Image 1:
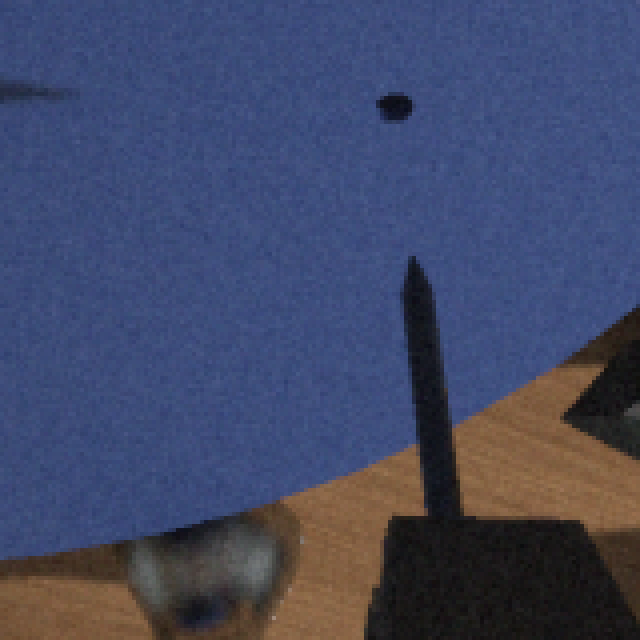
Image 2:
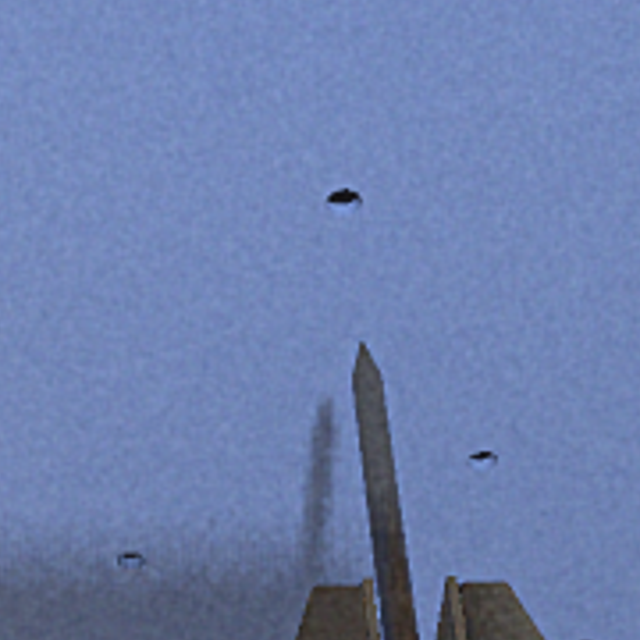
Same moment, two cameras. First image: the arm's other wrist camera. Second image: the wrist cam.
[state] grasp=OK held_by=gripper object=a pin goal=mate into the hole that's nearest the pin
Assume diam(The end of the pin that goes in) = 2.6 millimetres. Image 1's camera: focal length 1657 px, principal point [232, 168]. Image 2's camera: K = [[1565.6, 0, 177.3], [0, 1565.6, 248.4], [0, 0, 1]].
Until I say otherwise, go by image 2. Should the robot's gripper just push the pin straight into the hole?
Yes. It's lined up and straight, so guide it straight in.
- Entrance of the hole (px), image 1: [394, 108]
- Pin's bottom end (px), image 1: [412, 256]
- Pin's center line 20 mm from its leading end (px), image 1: [439, 468]
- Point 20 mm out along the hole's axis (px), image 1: [415, 282]
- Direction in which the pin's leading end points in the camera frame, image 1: [-0.01, -0.70, 0.71]
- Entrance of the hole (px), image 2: [343, 202]
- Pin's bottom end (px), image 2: [362, 343]
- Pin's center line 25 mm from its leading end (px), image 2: [396, 600]
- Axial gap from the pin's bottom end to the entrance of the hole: 17.3 mm
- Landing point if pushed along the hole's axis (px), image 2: [343, 202]
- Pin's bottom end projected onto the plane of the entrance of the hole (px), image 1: [394, 108]
